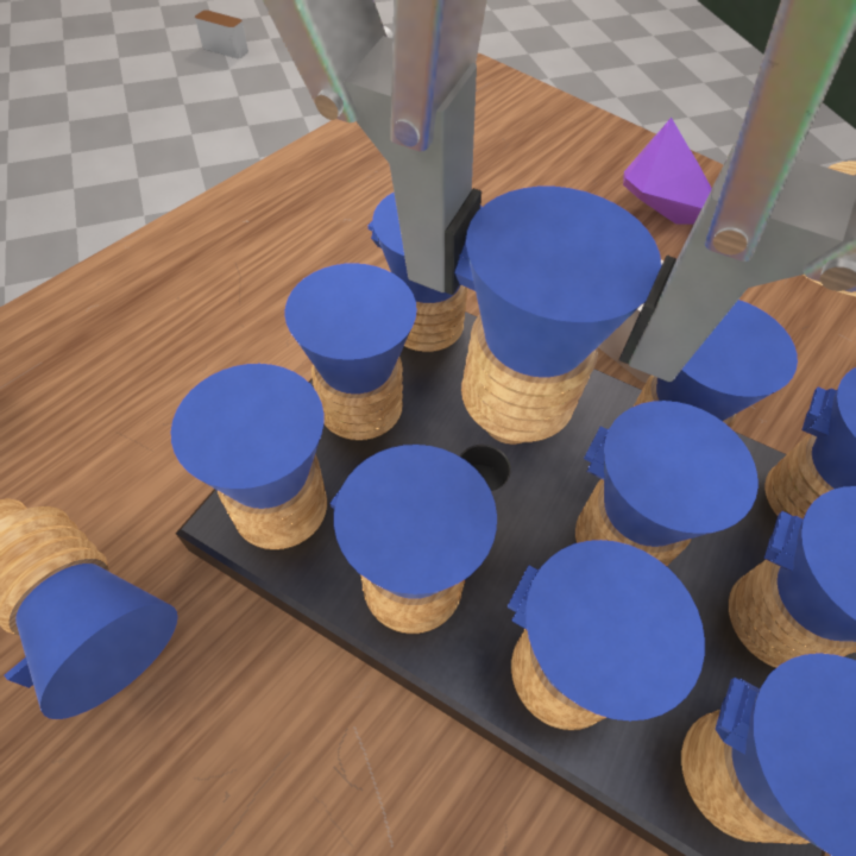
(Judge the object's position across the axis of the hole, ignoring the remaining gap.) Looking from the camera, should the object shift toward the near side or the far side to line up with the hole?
Far side
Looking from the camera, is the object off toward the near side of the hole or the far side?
Near side
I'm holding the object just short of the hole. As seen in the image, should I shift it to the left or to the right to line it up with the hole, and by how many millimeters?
To the left, 4 mm
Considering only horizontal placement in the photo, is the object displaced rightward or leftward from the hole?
It's displaced rightward.
